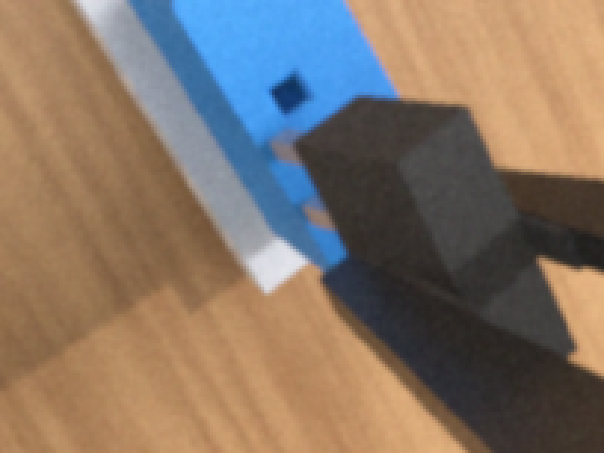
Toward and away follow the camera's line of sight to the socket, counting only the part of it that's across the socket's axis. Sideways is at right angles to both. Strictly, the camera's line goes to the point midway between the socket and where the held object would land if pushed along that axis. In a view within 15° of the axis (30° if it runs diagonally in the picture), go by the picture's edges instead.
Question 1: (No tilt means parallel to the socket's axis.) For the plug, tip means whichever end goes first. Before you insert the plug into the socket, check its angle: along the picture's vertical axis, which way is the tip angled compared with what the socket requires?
Down
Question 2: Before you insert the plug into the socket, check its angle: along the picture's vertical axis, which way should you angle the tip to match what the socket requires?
Up
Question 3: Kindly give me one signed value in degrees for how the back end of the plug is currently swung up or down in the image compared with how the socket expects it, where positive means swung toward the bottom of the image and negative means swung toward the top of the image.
-9°
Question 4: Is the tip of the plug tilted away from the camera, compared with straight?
No
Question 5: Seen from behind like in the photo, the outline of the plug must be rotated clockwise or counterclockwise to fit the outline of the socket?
counterclockwise
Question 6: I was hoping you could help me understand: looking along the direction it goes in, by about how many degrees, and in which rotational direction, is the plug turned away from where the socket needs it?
5° clockwise
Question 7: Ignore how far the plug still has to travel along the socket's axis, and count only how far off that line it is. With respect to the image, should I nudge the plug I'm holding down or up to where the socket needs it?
up
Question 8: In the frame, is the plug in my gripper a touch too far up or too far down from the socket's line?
down
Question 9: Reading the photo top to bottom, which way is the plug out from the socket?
Toward the bottom
